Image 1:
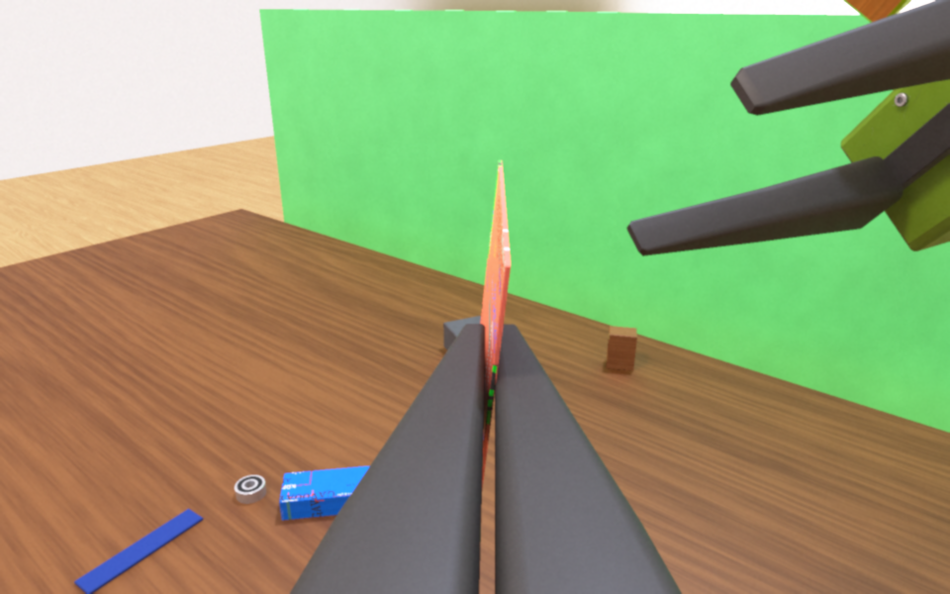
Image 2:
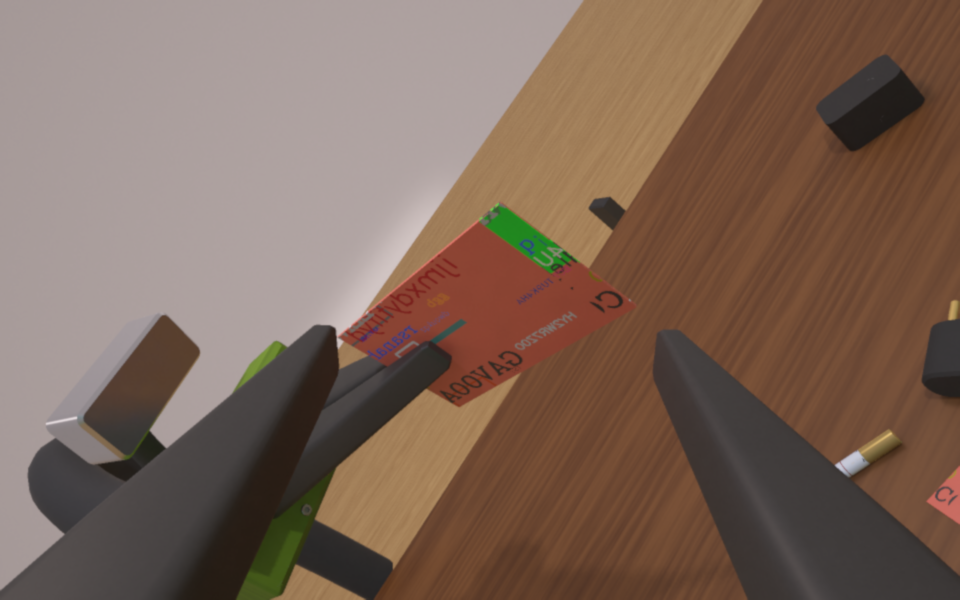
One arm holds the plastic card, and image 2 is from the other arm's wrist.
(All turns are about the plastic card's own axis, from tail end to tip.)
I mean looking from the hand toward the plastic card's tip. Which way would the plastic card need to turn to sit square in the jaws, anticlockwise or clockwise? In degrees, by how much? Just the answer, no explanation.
Anticlockwise, 5.5°
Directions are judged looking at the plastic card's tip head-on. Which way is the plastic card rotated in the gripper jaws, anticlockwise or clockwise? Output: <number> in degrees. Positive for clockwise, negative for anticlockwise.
-5.5
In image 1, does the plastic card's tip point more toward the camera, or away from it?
Away
